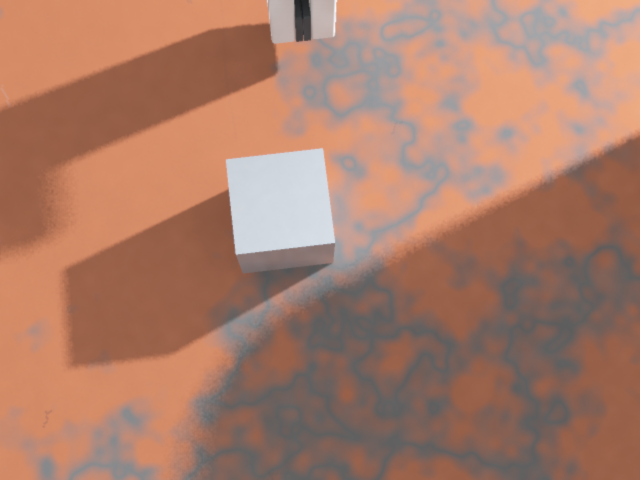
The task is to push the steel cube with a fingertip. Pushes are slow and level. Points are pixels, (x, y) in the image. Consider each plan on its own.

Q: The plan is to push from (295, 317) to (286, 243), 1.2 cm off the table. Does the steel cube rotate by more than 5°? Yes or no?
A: No

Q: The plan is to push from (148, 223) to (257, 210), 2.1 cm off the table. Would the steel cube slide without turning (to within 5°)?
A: Yes

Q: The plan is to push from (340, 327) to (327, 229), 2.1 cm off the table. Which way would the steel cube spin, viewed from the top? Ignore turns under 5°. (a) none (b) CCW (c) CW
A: b

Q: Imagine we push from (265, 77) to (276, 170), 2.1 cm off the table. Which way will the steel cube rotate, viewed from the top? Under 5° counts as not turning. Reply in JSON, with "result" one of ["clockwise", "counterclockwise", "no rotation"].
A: {"result": "no rotation"}

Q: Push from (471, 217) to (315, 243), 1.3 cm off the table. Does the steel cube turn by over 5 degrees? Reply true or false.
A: true

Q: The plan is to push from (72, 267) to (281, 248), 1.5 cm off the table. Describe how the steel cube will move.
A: It slides, and turns counterclockwise by about 25° (seen from above).

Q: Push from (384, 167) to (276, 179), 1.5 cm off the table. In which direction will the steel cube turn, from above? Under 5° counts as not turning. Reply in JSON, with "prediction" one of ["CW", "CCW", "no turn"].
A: {"prediction": "CCW"}

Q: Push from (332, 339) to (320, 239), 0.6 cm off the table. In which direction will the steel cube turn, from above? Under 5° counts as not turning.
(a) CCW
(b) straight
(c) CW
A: a
